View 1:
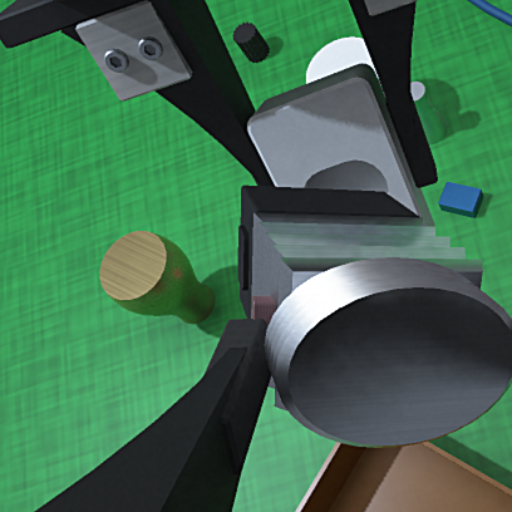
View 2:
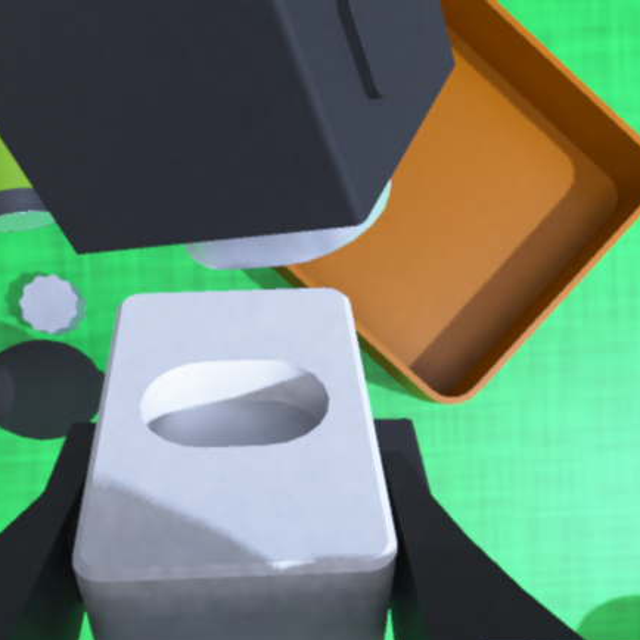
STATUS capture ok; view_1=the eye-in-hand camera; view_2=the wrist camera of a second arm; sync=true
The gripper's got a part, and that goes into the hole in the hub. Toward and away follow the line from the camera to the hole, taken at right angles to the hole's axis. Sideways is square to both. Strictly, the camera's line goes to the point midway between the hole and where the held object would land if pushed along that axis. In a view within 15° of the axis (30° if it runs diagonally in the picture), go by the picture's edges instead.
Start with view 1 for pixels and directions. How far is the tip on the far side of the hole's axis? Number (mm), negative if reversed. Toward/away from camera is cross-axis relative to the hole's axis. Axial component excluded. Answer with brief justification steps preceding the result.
View 1: tip at [307, 237], hole at [345, 194]
View 2: tip at [287, 219], hole at [235, 401]
Let g be the gap along the axis, d the offset away from view 1's camera, and s the offset to the right in view 1
s ≈ -5.4 mm
In view 1 it looks 11.2 mm out along the axis: 0.38 g + 0.93 d + 0.04 s = 11.2
In view 2 it looks 17.0 mm out along the axis: 0.77 g + 0.47 d + 0.42 s = 17.0
Solving: g = 23.4 mm, d = 2.7 mm
Final answer: 2.7
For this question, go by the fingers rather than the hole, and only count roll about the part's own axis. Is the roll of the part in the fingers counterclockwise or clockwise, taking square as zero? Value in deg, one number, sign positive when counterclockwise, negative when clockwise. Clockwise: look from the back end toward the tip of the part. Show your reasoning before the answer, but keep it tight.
Across its tip, its midline runs from [260, 236] to [352, 238]
Square in the fingers, that would run from [261, 243] to [352, 231]
So it's rolled about 9° clockwise
Final answer: -9
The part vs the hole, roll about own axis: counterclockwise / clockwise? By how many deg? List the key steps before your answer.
Across its tip, its midline runs from [260, 236] to [352, 238]
Matched to the hole, that would run from [266, 257] to [348, 217]
So it's rolled about 28° clockwise
Final answer: 28° clockwise
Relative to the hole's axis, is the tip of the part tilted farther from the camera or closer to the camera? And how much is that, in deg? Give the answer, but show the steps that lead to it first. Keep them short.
Tip at [307, 237]
50 mm back along its center line: [370, 318]
If it were straight, that would be at [262, 367]
The difference has a component of 64.5 px closer to the camera
At about 5.2 px/mm, that's 64.5 / 5.2 = 12.4 mm
Its back end leans asin(12.4 / 50) = 14° that way, so its tip points farther from the camera
Final answer: 14° farther
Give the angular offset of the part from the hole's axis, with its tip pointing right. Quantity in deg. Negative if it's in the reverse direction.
-16
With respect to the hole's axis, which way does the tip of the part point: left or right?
left
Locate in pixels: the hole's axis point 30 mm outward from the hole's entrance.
[331, 246]
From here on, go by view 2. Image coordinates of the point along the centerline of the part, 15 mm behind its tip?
[220, 70]
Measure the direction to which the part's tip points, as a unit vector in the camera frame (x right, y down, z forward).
[0.38, 0.67, 0.64]
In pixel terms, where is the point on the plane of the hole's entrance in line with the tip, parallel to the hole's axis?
[287, 406]
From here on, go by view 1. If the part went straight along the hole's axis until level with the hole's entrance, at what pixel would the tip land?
[321, 198]
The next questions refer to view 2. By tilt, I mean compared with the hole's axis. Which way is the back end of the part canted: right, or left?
It's canted left.
